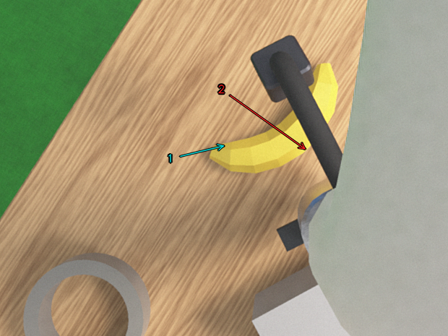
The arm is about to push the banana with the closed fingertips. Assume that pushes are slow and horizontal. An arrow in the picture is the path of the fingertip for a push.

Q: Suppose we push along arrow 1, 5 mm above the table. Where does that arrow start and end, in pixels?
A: From (180, 156) to (223, 145)

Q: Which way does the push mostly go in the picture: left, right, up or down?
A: right

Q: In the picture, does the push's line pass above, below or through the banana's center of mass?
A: Through it

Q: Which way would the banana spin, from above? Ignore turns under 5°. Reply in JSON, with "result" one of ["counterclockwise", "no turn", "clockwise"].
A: {"result": "no turn"}
